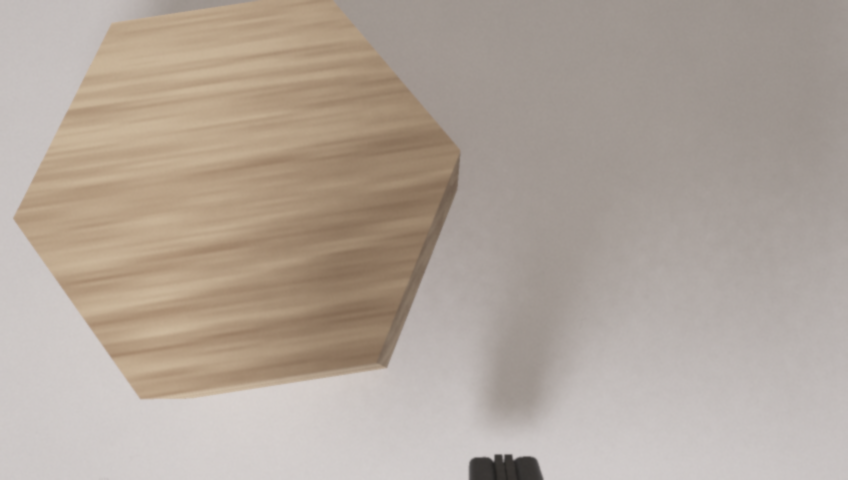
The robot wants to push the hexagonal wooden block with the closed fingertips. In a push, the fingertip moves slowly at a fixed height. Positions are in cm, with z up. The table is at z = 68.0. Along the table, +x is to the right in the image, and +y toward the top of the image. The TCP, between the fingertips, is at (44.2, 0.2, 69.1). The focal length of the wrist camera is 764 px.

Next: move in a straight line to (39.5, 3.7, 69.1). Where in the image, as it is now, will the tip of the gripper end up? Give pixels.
(226, 266)

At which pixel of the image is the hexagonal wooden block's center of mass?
(255, 202)

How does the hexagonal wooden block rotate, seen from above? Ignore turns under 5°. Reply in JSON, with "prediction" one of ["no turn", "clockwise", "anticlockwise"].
{"prediction": "clockwise"}

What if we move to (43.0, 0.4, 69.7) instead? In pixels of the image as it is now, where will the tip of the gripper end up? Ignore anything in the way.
(432, 462)

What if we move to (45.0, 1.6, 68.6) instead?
(546, 387)
